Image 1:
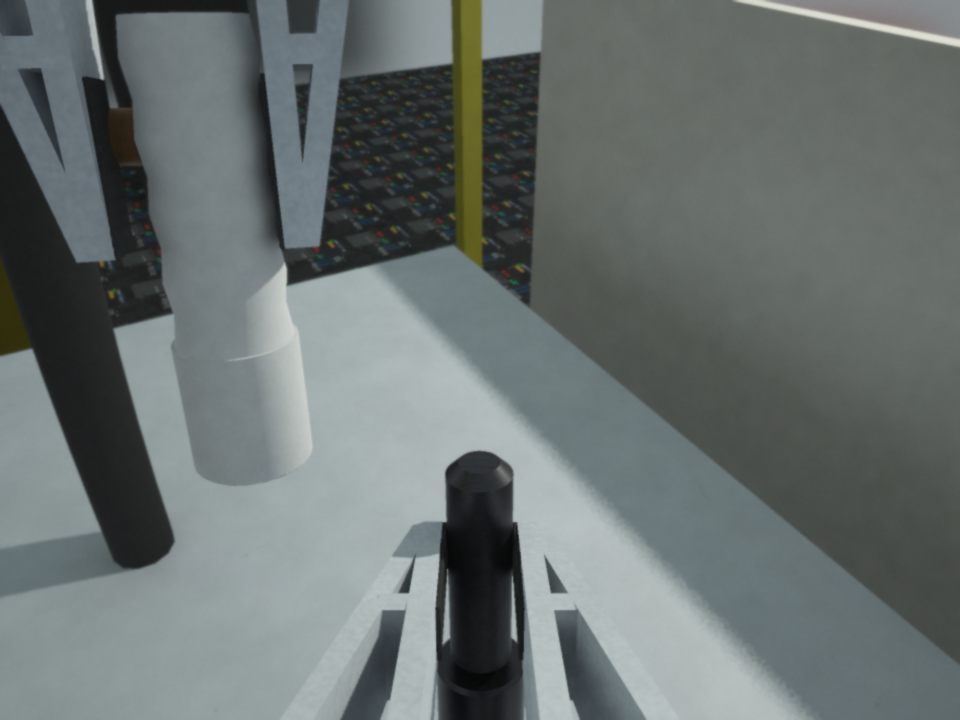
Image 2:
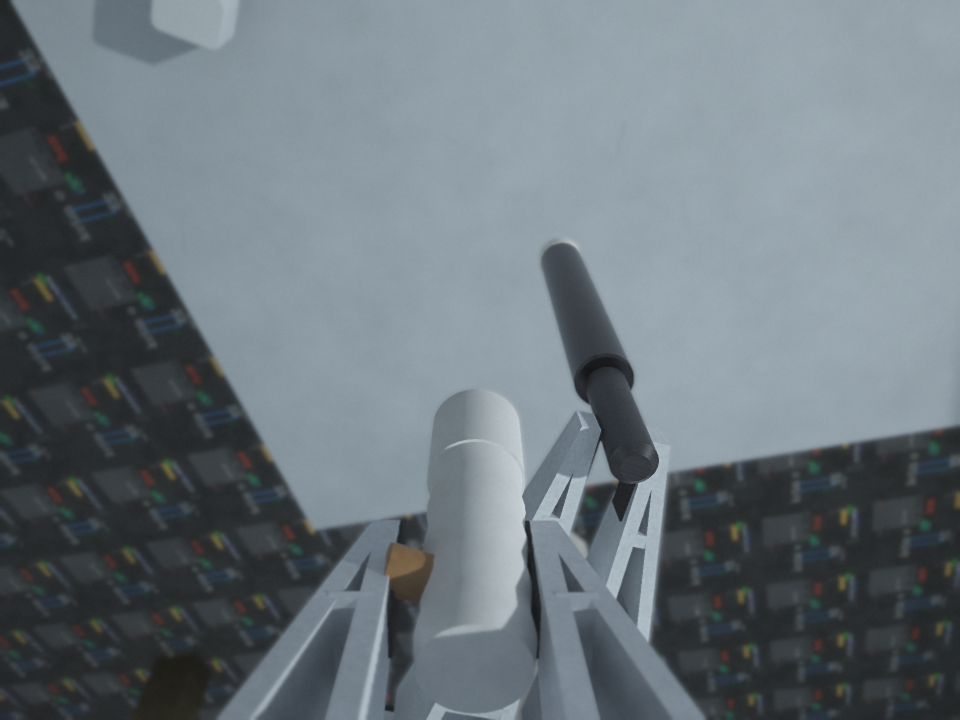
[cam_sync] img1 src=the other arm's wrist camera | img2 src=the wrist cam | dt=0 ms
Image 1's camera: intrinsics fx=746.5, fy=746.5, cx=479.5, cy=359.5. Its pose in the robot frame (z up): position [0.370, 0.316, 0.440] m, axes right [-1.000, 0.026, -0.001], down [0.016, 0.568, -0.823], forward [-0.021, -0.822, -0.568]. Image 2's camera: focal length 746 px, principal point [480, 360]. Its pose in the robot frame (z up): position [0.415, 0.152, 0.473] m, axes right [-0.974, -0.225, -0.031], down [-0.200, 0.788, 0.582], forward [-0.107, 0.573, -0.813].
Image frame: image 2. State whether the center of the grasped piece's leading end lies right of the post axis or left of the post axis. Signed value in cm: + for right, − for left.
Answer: -2.68
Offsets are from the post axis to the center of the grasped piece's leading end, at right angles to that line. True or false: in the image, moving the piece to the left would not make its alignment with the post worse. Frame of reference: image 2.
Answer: False
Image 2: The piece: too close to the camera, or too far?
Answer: Too close
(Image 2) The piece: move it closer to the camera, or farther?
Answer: Farther
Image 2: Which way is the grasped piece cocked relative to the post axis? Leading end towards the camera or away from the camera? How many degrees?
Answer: 1 degree away
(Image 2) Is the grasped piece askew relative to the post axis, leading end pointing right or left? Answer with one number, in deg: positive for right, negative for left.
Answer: 0
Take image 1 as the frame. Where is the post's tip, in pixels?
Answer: [479, 461]
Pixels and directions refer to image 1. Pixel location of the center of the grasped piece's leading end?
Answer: [254, 455]
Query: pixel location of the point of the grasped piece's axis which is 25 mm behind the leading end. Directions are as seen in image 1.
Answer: [226, 280]
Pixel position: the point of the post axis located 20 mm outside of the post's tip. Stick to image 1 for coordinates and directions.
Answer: [478, 323]
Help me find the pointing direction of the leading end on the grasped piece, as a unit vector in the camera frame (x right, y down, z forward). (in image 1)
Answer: [0.02, 0.92, 0.40]
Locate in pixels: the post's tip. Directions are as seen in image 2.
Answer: [635, 468]
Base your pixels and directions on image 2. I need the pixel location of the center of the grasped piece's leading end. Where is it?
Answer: [476, 426]
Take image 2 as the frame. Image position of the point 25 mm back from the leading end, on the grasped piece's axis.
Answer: [475, 510]
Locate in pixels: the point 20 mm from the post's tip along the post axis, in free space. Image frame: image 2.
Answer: [660, 537]
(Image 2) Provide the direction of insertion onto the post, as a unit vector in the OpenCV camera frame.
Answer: [-0.01, -0.42, 0.91]
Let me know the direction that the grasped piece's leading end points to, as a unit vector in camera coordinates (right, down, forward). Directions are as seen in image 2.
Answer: [0.00, -0.41, 0.91]
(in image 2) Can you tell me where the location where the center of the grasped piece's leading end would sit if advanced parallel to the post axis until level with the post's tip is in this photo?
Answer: [476, 426]
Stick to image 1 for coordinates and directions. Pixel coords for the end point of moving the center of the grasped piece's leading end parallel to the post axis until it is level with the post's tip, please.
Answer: [255, 457]
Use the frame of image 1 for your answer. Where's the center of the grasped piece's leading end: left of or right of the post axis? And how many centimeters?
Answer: 3.00 cm left
